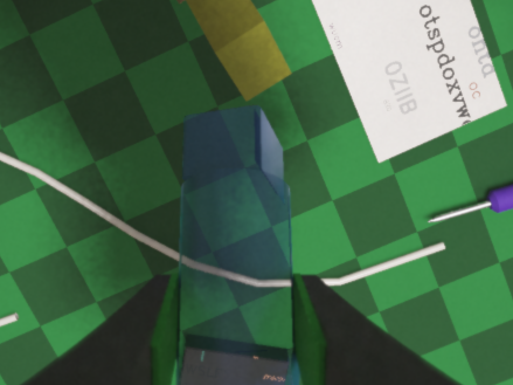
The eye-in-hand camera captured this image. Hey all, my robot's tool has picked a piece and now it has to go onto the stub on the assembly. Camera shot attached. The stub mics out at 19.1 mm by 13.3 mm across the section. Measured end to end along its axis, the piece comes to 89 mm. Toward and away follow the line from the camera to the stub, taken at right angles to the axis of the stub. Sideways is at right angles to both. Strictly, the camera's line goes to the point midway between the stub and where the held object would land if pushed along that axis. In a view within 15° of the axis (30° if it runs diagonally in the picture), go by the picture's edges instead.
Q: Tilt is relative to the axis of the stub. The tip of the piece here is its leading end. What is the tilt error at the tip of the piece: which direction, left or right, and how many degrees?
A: Right, 25°

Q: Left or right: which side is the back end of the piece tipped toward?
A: Left

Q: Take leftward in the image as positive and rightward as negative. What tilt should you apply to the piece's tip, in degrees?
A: 25°

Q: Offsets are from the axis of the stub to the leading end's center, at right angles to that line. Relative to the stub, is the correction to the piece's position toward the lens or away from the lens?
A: Toward the lens

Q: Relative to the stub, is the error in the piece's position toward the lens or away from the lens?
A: Away from the lens

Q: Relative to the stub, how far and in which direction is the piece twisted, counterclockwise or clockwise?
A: It's twisted 5° clockwise.

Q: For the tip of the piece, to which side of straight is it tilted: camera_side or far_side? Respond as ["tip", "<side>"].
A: ["tip", "camera_side"]

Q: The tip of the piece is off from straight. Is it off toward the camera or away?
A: toward

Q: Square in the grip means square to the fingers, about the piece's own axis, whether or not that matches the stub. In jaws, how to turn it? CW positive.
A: +17°

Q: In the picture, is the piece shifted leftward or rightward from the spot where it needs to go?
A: It's shifted leftward.

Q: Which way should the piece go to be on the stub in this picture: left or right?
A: right

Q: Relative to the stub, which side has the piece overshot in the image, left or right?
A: Left
